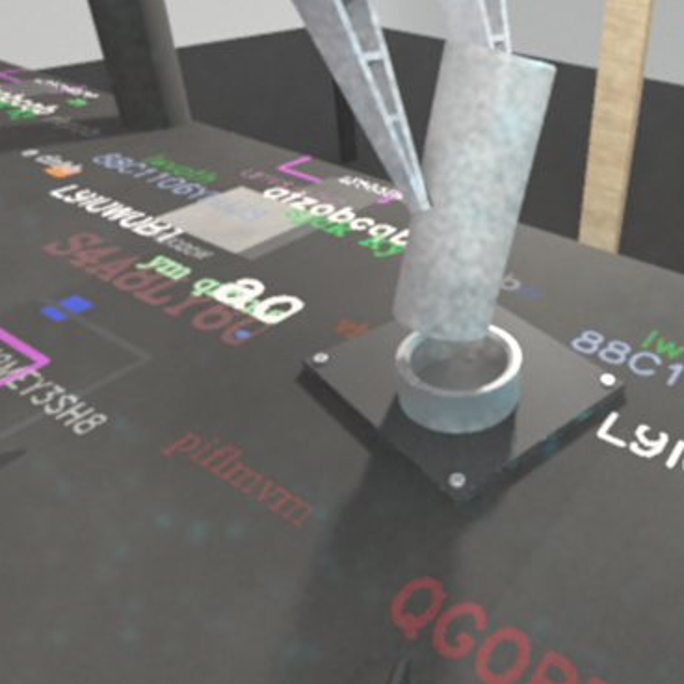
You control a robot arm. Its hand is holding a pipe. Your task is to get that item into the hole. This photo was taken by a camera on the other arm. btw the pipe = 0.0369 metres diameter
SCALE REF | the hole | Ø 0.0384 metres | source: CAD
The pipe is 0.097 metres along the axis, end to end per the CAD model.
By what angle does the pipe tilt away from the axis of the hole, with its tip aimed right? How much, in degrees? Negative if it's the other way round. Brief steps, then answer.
Tip at [441, 318]
50 mm back along its center line: [470, 191]
If it were straight, that would be at [439, 195]
The difference has a component of 31.5 px right
At about 2.92 px/mm, that's 31.5 / 2.92 = 10.8 mm
Its top leans asin(10.8 / 50) = 12° that way, so its tip points left
Final answer: -12

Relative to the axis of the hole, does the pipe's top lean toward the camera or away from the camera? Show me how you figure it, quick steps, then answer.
If it were straight, the pipe would be seen about 56° from end-on
It's seen about 67° from end-on
Its top leans 67 - 56 = 11° away from the camera, so its tip points toward the camera
Final answer: Away

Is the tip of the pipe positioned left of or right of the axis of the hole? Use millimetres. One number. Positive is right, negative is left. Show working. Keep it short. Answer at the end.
Tip at [441, 318], hole at [459, 354]
Gap along the axis ≈ 13.1 mm
Pushed straight in, it lands at [441, 346]
Its miss has a component of 17.4 px left
Scale that way ≈ 2.6 px/mm
Offset = 17.4 / 2.6 = 6.7 mm
Final answer: -6.7

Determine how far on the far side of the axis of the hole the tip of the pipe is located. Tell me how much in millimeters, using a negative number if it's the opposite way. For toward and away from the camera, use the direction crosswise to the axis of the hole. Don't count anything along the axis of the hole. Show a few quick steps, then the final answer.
Tip at [441, 318], hole at [459, 354]
Gap along the axis ≈ 13.1 mm
Pushed straight in, it lands at [441, 346]
Its miss has a component of 8.5 px away from the camera
Scale that way ≈ 1.55 px/mm
Offset = 8.5 / 1.55 = 5.5 mm
Final answer: 5.5

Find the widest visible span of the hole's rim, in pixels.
100 px

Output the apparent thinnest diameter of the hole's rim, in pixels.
60 px

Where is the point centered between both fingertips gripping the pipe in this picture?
[471, 192]

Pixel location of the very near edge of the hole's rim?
[460, 387]
